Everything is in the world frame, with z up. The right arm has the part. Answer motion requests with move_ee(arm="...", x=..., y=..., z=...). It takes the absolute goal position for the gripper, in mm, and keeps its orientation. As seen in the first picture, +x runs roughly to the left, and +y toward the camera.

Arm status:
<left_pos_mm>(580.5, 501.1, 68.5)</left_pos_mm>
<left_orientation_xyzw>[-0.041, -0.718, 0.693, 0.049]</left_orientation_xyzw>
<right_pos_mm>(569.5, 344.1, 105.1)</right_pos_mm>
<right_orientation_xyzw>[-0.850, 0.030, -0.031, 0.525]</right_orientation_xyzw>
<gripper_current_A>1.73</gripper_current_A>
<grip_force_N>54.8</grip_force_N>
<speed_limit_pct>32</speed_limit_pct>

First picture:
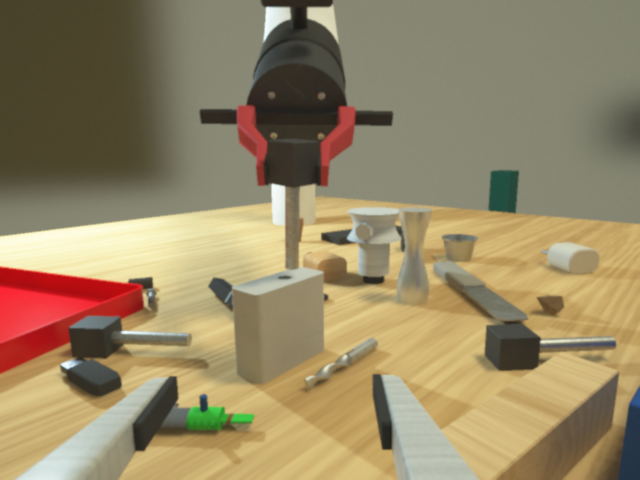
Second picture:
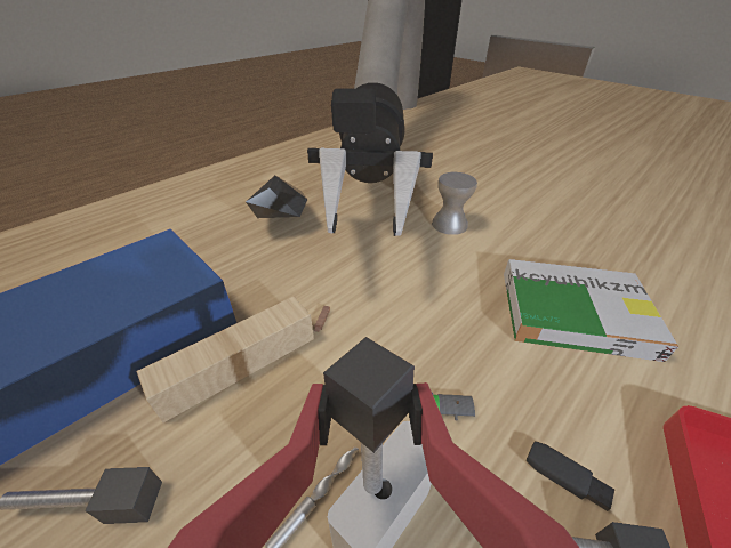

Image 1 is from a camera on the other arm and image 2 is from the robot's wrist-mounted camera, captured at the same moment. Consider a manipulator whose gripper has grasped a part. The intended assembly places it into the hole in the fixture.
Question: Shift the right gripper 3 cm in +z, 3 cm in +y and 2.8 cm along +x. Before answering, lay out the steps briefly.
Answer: Now at (569.5, 344.1, 105.1)
Move by (28.0, 30.0, 30.0)
x: 569.5 + 28.0 = 597.5
y: 344.1 + 30.0 = 374.1
z: 105.1 + 30.0 = 135.1
Answer: move_ee(arm="right", x=597.5, y=374.1, z=135.1)
